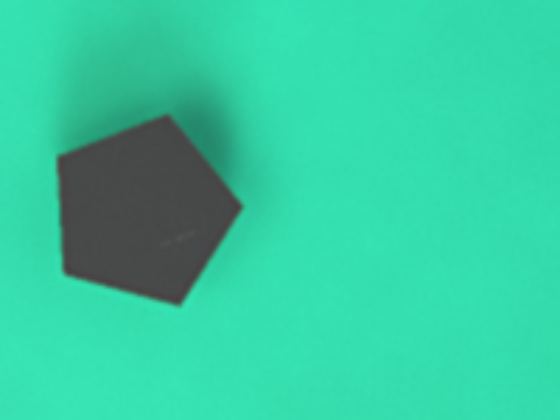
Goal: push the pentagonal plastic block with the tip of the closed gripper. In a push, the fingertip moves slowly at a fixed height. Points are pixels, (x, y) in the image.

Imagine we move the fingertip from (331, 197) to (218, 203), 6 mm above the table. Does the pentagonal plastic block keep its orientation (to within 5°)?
Yes
